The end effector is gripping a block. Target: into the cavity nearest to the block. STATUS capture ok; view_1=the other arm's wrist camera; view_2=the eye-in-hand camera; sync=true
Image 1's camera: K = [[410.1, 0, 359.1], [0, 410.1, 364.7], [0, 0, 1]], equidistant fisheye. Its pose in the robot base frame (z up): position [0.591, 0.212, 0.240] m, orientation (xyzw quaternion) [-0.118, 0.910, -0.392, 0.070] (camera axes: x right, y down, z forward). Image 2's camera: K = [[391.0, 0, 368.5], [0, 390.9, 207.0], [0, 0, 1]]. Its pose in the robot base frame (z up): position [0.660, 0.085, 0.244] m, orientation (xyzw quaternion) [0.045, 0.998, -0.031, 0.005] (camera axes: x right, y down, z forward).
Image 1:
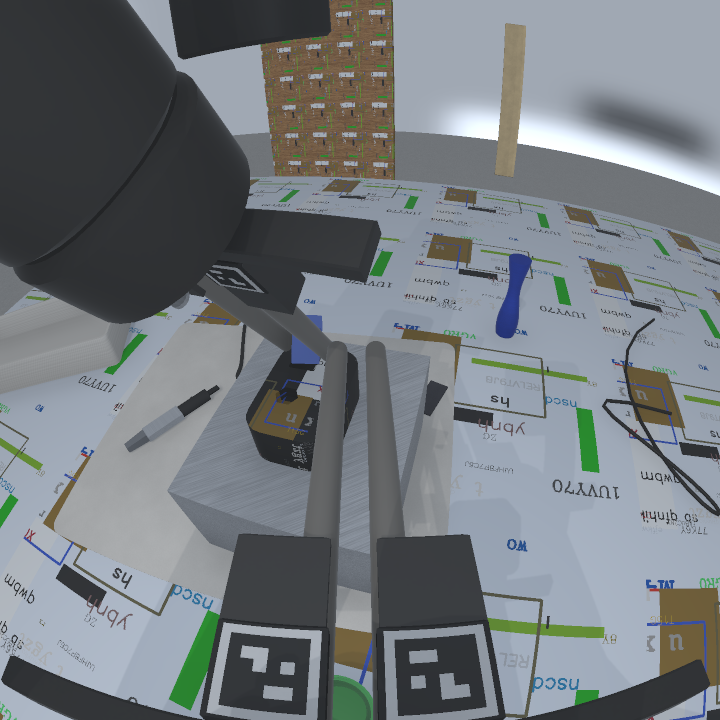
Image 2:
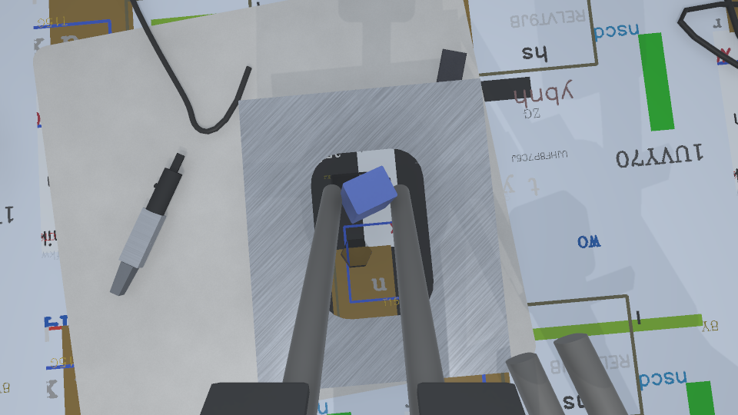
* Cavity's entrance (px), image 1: [304, 361]
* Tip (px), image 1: [305, 356]
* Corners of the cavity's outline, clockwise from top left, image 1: [296, 352], [321, 357], [314, 371], [288, 366]
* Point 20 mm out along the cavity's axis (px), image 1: [299, 332]
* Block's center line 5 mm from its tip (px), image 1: [305, 349]
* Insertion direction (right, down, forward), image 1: [0.04, 0.73, 0.68]
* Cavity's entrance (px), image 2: [350, 187]
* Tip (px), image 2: [362, 202]
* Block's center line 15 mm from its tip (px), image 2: [367, 194]
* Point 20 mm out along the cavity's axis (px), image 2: [347, 181]
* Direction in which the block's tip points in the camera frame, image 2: [-0.12, 0.17, 0.98]
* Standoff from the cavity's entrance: 10.6 mm
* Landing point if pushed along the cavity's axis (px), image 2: [363, 204]
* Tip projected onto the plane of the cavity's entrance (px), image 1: [307, 372]
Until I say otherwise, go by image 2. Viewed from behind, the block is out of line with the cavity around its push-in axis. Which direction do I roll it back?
Clockwise
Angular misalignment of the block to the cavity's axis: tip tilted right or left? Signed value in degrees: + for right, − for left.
-8
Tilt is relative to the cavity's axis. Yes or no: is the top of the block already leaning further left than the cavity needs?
no
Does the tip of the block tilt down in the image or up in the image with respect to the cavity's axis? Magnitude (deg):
6 deg down
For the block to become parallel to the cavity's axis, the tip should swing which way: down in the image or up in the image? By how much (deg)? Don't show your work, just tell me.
6 deg up
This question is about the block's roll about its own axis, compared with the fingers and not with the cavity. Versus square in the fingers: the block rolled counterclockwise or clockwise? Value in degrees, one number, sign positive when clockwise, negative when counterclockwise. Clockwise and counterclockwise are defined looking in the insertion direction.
-27
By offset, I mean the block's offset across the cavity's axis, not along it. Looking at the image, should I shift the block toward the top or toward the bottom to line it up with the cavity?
Shift it toward the top of the image.
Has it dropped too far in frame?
Yes
